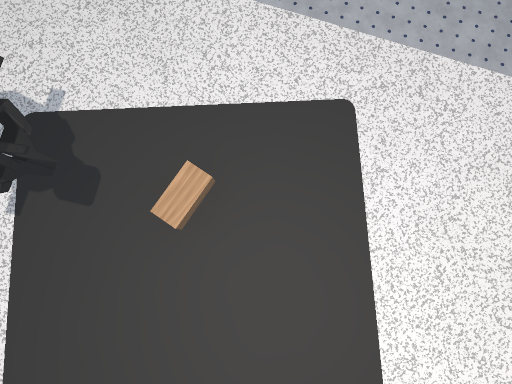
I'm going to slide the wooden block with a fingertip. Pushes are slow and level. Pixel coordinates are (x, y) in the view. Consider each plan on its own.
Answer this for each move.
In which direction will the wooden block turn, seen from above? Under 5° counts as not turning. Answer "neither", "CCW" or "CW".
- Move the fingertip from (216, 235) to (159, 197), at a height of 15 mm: CW
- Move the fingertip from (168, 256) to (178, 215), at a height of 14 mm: neither
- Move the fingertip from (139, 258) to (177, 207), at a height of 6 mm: neither
